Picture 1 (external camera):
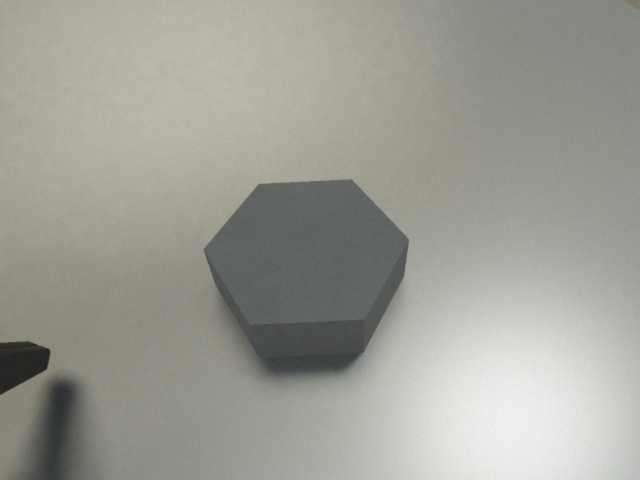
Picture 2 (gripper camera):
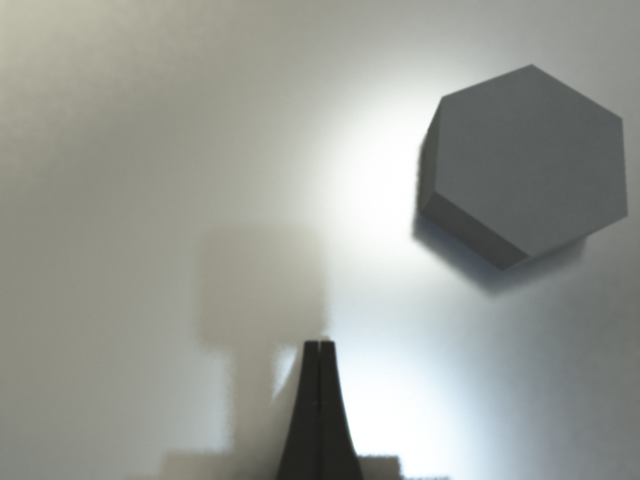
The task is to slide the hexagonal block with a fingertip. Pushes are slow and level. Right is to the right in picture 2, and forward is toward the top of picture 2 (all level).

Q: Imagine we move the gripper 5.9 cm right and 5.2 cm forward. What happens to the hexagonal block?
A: It slides along with almost no turn.

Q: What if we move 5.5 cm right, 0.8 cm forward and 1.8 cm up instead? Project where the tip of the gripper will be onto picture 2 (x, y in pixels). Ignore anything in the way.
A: (540, 308)

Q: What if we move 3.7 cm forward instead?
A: (319, 223)
